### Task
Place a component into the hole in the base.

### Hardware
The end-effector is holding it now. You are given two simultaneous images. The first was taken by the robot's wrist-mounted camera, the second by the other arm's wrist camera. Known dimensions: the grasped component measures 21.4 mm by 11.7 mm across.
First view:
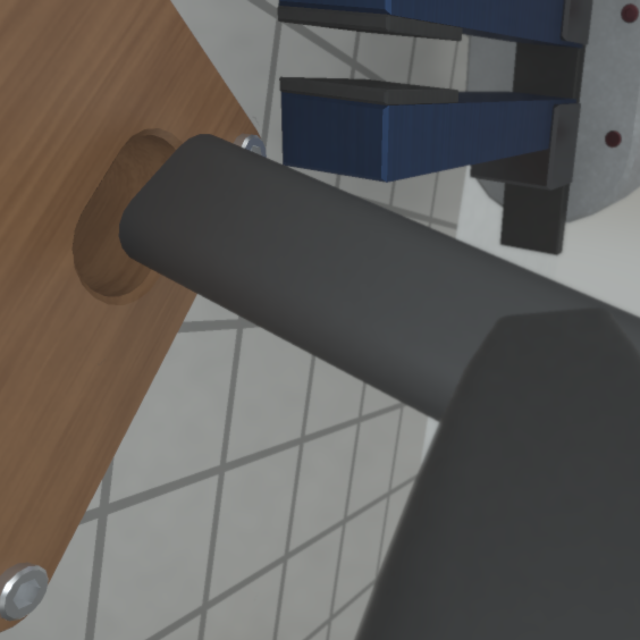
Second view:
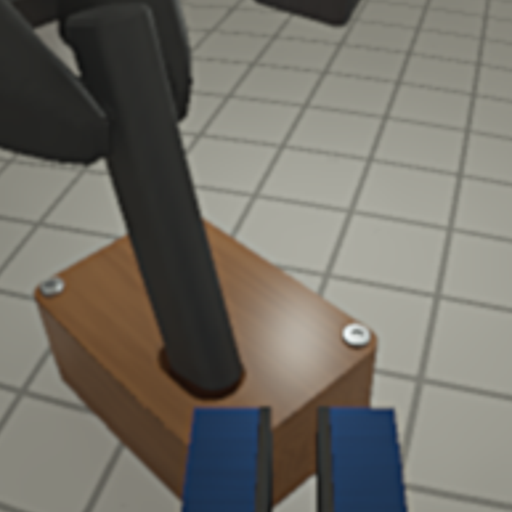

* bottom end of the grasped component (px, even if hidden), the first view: [173, 196]
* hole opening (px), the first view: [141, 216]
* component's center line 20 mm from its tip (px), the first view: [278, 246]
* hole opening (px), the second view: [198, 364]
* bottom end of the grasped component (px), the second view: [207, 369]
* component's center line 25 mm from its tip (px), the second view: [179, 280]
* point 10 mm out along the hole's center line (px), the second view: [194, 336]
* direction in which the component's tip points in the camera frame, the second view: [0.18, 0.82, 0.54]
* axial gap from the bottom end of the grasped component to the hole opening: 2.5 mm
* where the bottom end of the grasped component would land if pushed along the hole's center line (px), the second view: [208, 376]
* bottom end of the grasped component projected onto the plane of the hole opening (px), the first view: [159, 193]
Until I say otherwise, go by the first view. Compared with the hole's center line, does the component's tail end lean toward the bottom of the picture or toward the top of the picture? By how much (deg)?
13° down
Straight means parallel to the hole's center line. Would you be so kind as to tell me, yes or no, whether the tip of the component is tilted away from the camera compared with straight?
Yes
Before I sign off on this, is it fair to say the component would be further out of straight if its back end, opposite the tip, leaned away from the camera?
No
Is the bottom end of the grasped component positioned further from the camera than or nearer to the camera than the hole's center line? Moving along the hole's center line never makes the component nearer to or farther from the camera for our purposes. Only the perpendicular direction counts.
further
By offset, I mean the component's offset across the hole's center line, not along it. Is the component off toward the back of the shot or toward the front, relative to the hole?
Toward the back
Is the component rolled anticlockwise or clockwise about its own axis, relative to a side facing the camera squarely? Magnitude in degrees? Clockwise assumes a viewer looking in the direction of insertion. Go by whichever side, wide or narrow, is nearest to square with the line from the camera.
18° clockwise
